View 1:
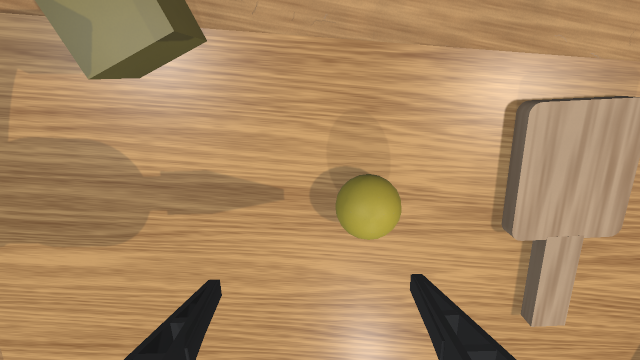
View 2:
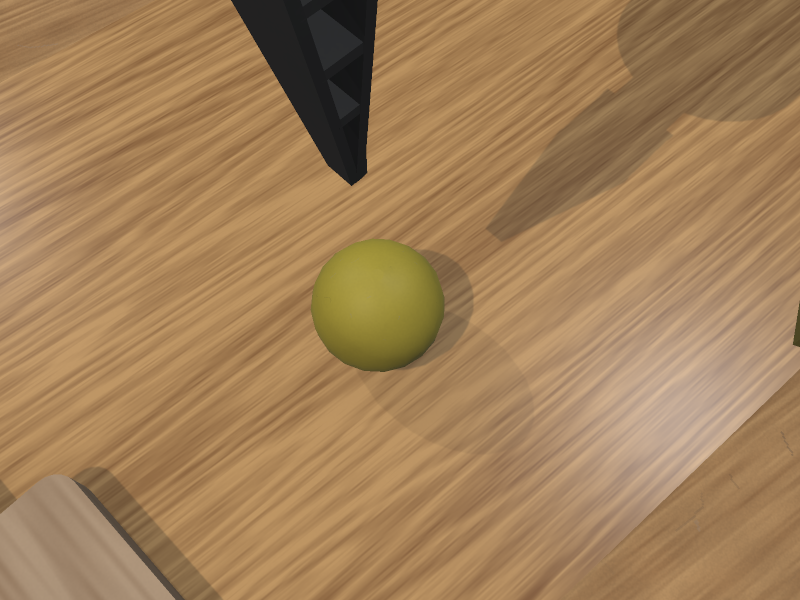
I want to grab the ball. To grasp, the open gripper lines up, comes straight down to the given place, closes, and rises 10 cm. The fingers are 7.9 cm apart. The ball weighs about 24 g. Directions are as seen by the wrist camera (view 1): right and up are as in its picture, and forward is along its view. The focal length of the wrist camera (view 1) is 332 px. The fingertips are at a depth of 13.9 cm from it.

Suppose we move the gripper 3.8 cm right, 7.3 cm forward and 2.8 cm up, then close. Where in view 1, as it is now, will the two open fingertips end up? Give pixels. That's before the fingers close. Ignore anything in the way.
[314, 206] and [438, 202]

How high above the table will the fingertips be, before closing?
2.6 cm

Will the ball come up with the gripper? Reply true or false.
true
